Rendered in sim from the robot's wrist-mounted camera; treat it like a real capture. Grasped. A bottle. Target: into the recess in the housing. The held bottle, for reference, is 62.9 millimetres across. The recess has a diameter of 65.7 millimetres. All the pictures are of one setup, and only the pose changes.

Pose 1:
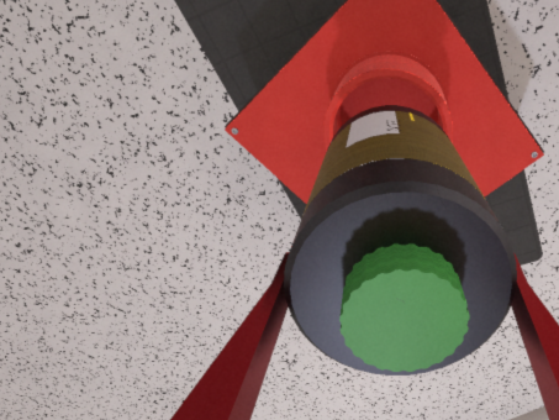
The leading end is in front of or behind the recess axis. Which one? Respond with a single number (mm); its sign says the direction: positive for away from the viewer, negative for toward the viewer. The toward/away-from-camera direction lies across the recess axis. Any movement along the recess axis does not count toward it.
-3
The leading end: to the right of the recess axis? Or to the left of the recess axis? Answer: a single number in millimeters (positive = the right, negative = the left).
2
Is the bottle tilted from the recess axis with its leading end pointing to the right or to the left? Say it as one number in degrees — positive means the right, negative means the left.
-2
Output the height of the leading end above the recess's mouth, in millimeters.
55 mm

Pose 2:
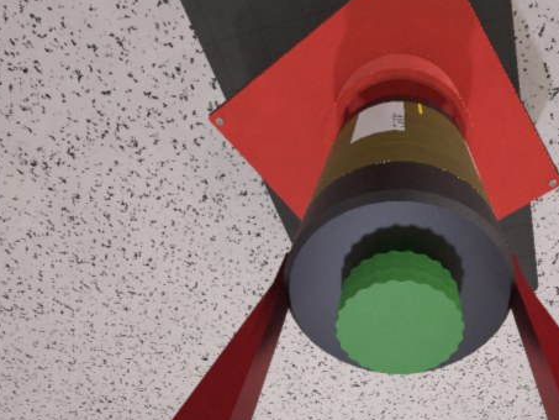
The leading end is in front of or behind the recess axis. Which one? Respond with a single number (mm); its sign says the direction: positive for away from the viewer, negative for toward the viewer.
0
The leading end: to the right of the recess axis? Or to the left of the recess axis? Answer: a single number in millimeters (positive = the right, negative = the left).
0
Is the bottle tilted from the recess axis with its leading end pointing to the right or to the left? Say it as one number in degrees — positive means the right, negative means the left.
0
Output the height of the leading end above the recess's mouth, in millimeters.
21 mm
